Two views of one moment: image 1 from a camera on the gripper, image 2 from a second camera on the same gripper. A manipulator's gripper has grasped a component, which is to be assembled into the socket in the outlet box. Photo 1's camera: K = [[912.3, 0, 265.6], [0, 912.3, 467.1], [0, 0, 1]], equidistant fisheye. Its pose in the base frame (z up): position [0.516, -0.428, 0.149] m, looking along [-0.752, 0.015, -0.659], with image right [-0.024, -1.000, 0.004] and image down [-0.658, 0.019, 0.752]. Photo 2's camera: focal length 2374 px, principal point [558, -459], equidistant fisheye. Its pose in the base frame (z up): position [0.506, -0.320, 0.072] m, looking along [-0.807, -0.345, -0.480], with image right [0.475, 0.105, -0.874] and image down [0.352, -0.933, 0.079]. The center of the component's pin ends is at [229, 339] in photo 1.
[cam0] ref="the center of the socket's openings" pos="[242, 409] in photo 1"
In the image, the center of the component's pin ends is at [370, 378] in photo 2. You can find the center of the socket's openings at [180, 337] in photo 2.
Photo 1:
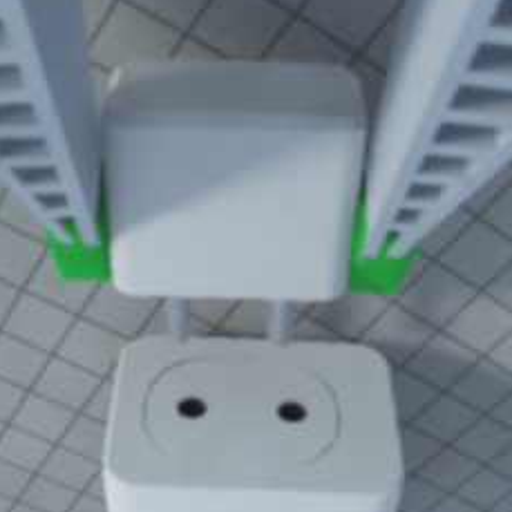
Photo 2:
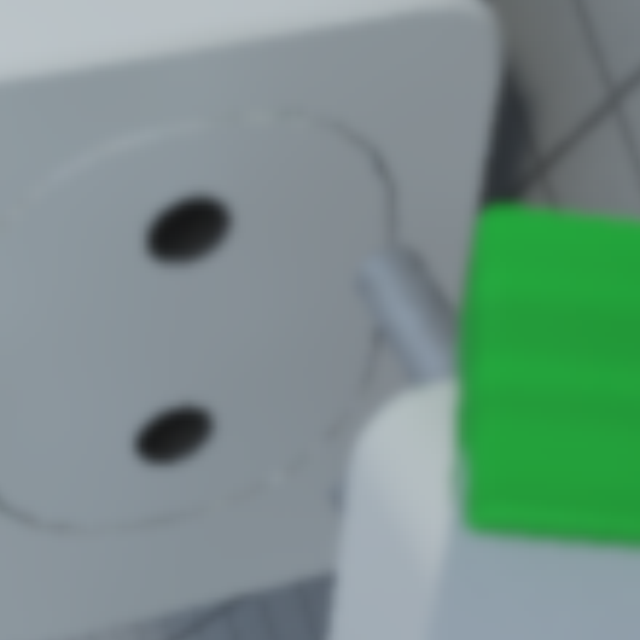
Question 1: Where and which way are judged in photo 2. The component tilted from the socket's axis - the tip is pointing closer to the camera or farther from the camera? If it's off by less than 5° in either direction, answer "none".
none

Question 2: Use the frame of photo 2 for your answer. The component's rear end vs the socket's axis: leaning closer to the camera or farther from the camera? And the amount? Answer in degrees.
1.8° closer

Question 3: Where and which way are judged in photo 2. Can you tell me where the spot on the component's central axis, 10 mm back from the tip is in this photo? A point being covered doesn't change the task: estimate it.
[434, 487]

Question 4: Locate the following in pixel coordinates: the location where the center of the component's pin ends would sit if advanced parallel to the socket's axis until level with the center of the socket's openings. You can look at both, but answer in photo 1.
[227, 377]

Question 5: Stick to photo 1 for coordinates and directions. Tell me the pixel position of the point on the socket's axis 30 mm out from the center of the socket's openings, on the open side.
[250, 283]

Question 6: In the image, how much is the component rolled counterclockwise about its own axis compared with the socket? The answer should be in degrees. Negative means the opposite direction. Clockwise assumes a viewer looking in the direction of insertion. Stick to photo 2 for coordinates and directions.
0.0

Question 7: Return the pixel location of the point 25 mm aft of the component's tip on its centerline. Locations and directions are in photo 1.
[231, 232]

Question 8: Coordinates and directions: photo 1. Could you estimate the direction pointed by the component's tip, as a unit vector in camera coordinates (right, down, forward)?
[-0.04, 0.63, 0.77]

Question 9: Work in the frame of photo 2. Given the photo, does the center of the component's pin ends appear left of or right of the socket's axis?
Right

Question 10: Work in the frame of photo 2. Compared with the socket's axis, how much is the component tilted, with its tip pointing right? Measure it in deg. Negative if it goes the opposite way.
1.2

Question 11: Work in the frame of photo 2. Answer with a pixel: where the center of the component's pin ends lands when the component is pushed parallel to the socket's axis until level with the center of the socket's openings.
[309, 278]

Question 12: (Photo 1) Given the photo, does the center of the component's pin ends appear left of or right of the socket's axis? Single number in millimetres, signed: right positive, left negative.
-3

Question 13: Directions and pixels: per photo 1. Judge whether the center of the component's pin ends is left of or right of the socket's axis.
Left
